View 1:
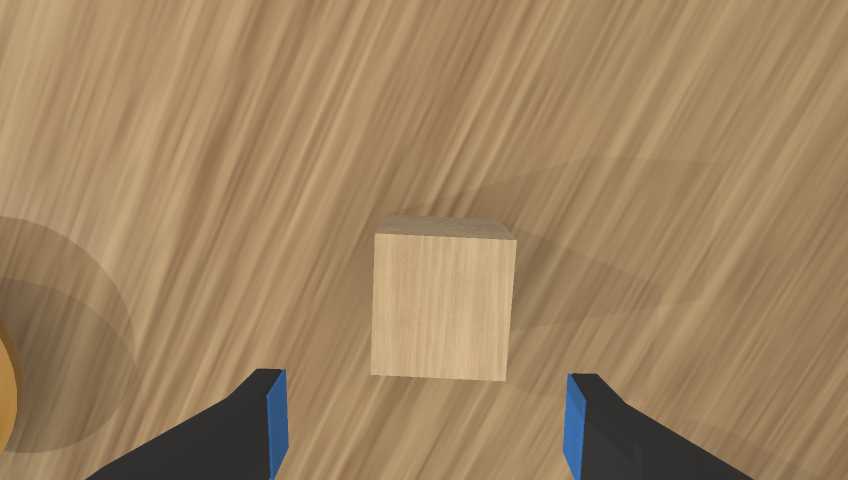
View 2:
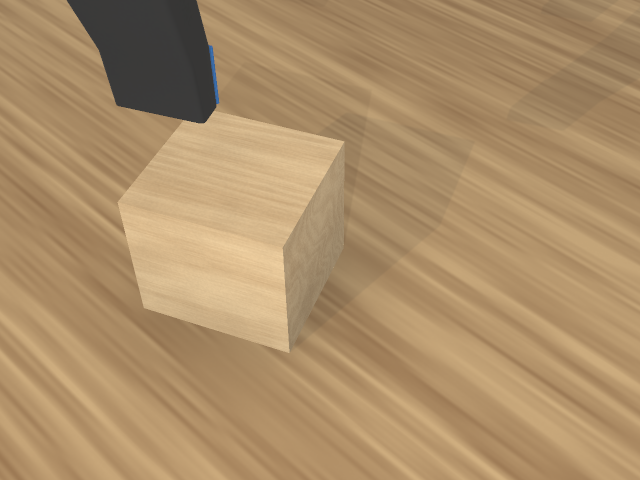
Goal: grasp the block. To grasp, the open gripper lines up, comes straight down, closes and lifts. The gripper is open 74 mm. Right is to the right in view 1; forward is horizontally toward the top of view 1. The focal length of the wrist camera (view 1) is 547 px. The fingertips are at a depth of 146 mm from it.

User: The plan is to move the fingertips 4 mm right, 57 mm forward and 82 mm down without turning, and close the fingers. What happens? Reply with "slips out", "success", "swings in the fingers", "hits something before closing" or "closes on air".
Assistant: closes on air
